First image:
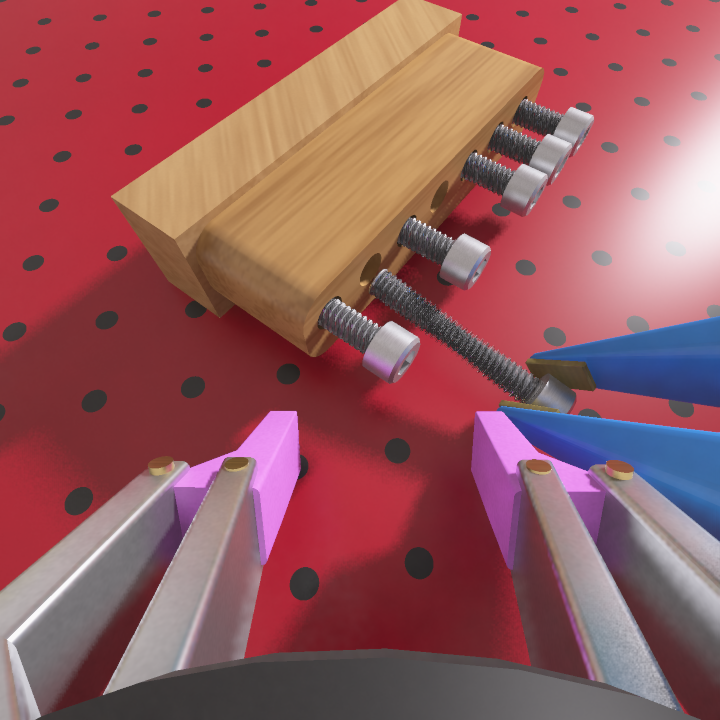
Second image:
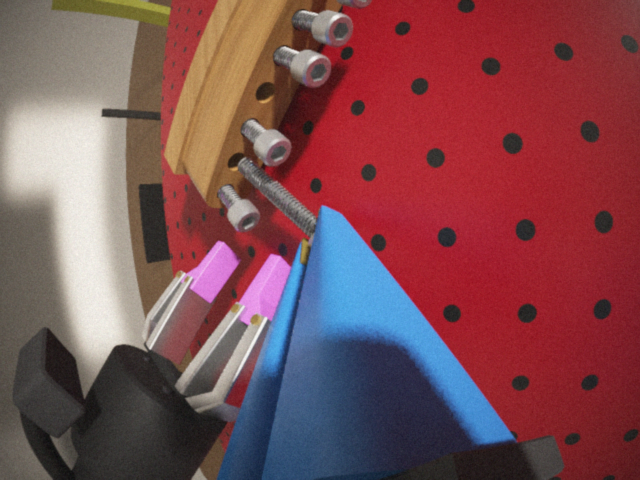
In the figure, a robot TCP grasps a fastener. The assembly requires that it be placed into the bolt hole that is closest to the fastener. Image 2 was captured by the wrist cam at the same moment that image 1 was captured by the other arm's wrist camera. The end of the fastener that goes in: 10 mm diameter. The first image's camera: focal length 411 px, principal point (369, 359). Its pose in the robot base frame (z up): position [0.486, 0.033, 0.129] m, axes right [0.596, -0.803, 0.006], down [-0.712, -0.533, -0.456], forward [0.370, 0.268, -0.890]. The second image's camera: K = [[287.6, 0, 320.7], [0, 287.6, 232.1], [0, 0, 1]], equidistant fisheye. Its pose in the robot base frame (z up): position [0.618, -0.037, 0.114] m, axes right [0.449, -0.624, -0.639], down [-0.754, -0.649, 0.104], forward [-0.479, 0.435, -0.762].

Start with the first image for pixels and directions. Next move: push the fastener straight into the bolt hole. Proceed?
No. Tilt the fastener's rear end 5° toward the top of the picture and 6° to the near side, pivoting on its tip. Shift the fastener 2.0 mm toward the top of the picture and 3.0 mm to the near side. Then slide it straight in.
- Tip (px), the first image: (377, 280)
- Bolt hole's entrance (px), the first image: (370, 269)
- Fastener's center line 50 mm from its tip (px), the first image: (505, 374)
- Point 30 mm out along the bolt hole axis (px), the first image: (451, 317)
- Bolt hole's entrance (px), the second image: (236, 161)
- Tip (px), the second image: (244, 164)
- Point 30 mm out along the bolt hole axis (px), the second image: (264, 192)
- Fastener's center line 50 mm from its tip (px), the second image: (305, 220)
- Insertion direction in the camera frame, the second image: [-0.62, -0.65, 0.44]
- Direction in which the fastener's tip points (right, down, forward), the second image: [-0.70, -0.64, 0.32]
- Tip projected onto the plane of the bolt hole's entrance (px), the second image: (242, 161)
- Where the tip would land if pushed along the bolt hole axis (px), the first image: (370, 276)

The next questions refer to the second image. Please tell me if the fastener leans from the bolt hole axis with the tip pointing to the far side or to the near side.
Near side

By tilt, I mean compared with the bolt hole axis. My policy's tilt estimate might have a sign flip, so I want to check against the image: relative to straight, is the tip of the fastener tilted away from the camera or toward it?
The tip is tilted toward the camera.
